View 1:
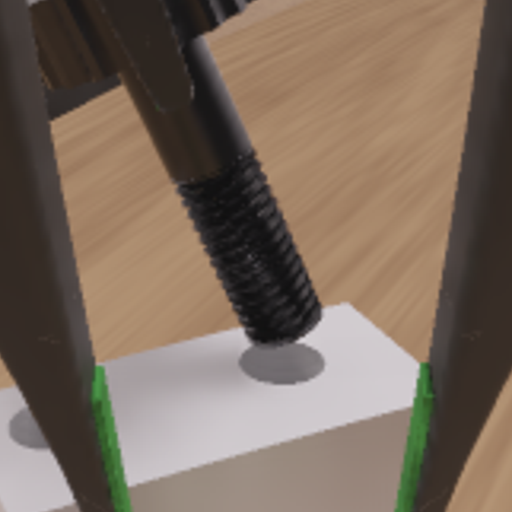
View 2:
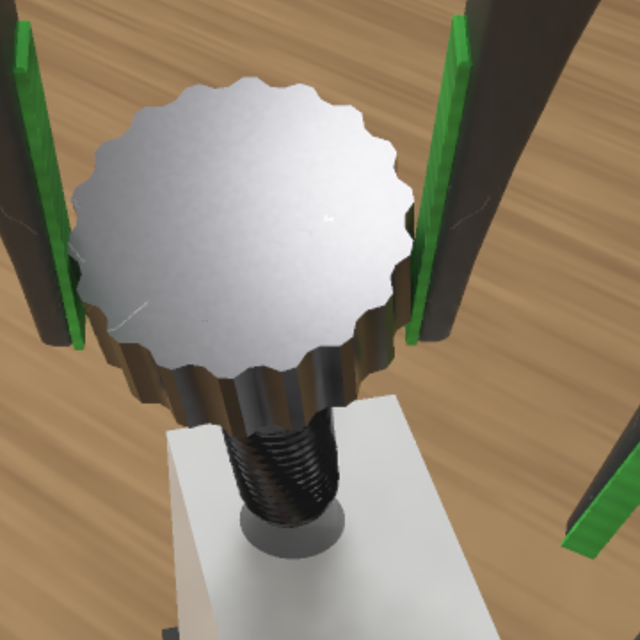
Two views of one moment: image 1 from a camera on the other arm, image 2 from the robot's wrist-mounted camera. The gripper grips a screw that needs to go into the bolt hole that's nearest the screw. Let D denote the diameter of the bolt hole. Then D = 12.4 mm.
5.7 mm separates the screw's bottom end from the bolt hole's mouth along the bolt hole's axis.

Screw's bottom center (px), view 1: (285, 325)
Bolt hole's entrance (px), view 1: (282, 362)
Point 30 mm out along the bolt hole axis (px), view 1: (285, 166)
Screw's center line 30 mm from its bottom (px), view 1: (201, 140)
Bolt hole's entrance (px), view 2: (292, 518)
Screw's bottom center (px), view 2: (289, 481)
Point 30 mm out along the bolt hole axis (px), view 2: (295, 324)
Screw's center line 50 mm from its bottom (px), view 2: (246, 263)
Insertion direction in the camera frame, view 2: [0.02, 0.74, 0.67]
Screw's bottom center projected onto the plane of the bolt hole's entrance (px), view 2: (288, 515)
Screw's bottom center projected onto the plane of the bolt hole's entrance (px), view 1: (285, 360)

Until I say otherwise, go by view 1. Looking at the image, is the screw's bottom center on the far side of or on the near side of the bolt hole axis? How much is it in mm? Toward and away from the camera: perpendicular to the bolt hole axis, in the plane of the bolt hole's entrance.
Far side, 0.5 mm

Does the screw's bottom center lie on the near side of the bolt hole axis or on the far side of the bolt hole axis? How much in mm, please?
Far side, 0.5 mm

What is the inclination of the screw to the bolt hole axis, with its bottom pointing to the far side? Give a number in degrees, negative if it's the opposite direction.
1

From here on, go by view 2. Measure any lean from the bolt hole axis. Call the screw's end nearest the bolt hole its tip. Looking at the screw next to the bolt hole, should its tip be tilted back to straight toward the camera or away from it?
Its tip should be tilted back toward the camera.
